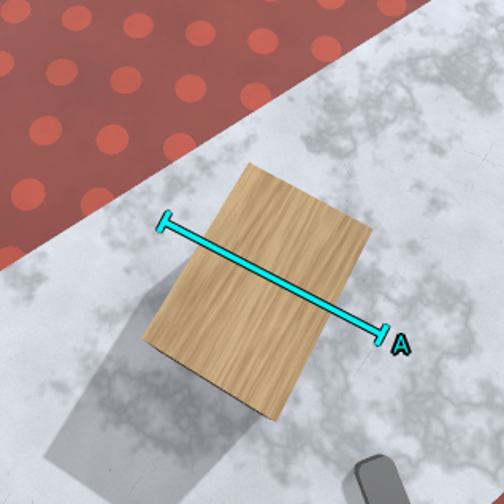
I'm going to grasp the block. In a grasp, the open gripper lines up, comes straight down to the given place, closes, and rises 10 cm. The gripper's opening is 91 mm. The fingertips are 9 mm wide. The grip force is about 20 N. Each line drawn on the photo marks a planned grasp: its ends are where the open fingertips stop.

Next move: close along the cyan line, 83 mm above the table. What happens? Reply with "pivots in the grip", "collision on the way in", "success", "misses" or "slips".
misses
